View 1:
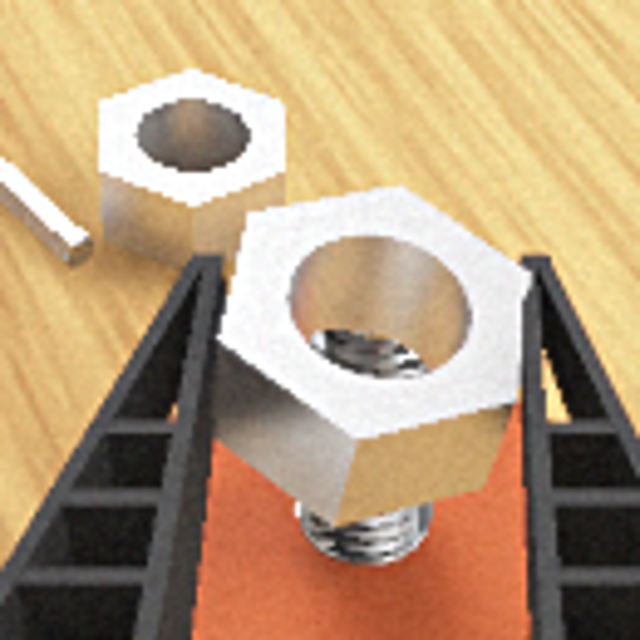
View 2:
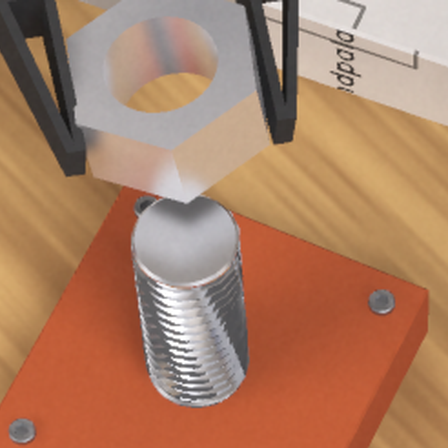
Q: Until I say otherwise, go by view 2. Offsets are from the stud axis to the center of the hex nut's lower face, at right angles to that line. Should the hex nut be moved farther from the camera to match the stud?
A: No
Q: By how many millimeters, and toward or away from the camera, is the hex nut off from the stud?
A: 18.4 mm away from the camera.
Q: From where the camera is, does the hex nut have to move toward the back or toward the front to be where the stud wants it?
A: front
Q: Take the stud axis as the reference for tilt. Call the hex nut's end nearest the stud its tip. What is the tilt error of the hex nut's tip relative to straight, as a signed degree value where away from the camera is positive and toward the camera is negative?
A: -4°
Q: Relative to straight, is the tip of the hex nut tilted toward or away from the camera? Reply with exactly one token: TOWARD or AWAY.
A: TOWARD
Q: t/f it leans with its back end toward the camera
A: false
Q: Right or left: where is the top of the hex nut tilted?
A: left
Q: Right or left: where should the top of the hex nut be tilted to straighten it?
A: right
